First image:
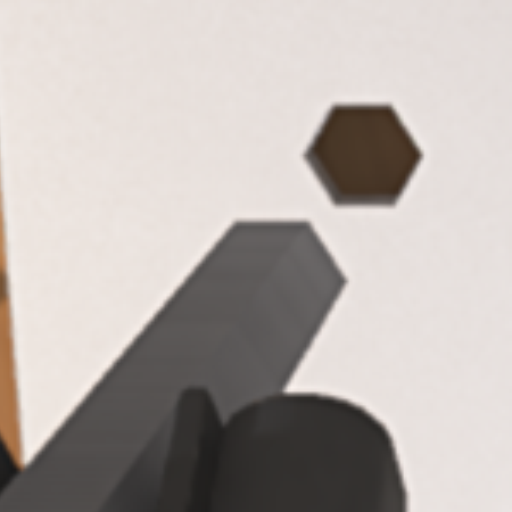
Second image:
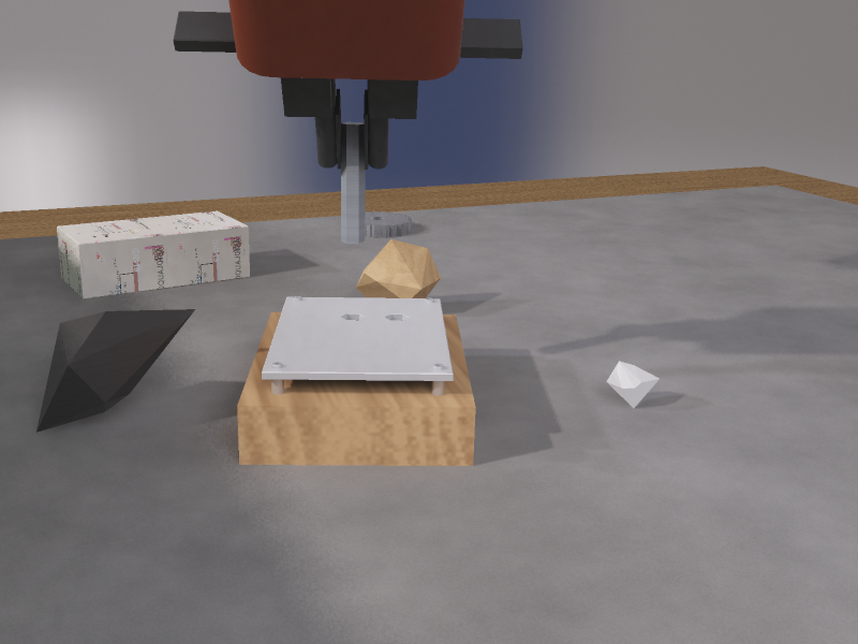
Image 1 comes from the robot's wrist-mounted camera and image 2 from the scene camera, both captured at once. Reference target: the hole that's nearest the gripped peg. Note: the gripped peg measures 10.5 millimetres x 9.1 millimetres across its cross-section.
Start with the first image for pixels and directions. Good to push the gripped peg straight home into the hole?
Yes. It's lined up and straight, so guide it straight in.
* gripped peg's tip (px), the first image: [275, 281]
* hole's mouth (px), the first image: [363, 155]
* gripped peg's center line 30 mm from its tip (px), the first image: [155, 450]
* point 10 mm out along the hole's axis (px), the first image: [341, 186]
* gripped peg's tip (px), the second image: [352, 241]
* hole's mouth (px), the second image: [352, 316]
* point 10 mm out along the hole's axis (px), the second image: [352, 295]
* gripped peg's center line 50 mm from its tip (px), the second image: [353, 126]
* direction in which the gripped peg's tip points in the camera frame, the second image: [-0.02, 0.95, 0.31]
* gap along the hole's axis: 35.1 mm
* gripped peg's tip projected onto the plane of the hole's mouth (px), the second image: [352, 316]
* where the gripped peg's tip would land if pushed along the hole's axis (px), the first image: [363, 155]
